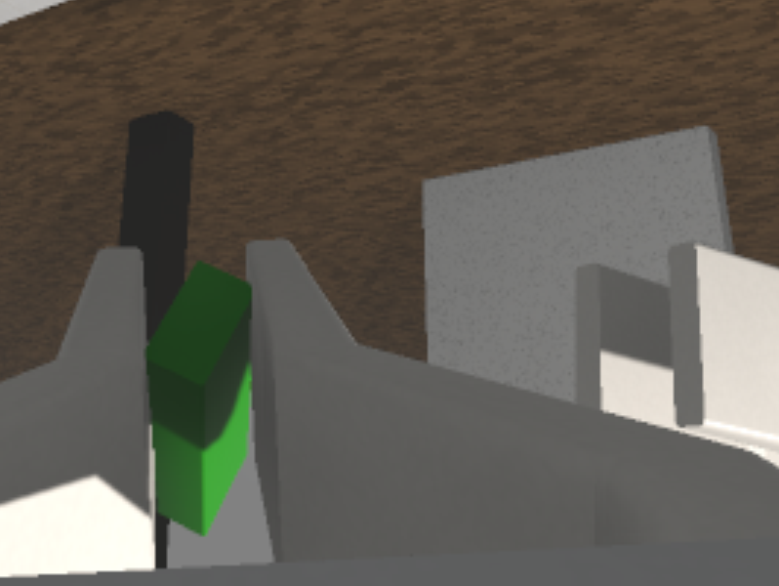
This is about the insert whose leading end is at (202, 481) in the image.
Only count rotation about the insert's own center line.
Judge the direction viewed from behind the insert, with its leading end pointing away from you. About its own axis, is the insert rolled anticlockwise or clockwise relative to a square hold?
clockwise
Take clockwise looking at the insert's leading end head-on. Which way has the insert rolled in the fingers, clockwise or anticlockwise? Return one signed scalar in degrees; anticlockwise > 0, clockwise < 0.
30.9
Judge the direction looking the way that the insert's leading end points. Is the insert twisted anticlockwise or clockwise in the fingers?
clockwise
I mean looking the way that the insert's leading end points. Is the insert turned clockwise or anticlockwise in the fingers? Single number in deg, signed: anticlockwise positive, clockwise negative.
-30.9
